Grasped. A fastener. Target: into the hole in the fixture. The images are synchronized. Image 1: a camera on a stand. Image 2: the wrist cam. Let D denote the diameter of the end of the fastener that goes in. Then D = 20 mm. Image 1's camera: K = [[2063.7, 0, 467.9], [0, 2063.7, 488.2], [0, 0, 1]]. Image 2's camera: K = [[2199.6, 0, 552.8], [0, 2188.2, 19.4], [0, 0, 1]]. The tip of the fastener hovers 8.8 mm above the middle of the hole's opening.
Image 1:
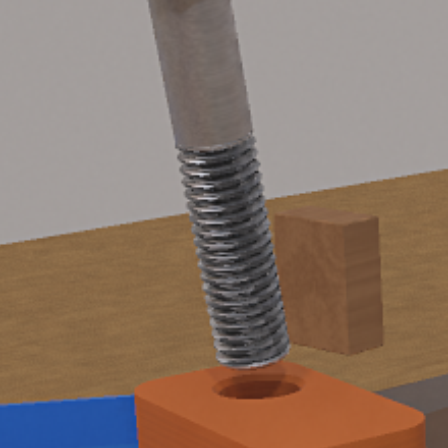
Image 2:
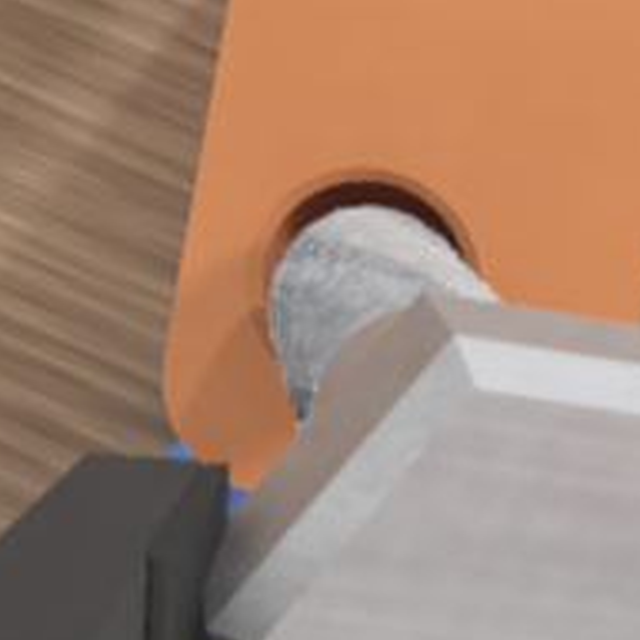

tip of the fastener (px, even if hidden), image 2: (365, 302)
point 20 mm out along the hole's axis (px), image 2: (339, 330)
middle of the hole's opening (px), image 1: (259, 385)
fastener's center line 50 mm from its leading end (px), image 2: (422, 404)
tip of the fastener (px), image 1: (253, 354)
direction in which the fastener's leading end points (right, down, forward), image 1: [0.11, 0.86, 0.49]
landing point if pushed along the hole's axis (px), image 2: (375, 282)
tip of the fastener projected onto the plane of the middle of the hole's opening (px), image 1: (256, 387)
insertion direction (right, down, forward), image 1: [0.03, 0.95, 0.32]
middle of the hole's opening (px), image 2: (362, 283)
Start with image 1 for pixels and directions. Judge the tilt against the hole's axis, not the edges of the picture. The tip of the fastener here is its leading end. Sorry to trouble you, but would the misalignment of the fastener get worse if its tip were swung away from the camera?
Yes
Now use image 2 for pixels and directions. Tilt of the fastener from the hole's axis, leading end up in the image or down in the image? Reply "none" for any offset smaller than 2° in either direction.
down
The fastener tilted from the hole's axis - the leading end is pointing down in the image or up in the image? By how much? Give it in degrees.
down, 4°
